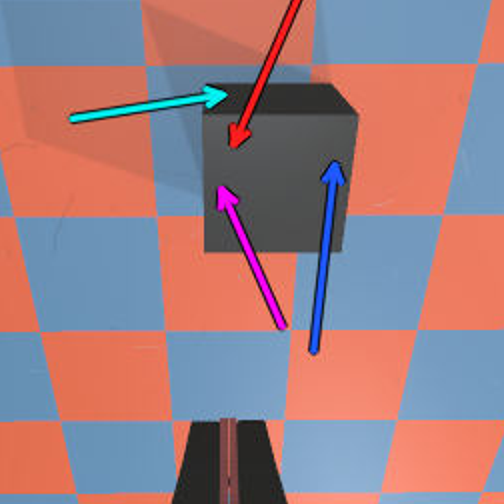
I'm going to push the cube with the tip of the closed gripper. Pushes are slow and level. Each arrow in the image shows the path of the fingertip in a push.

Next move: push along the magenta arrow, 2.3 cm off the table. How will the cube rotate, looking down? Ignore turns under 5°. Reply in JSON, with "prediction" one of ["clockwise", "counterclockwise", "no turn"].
{"prediction": "clockwise"}
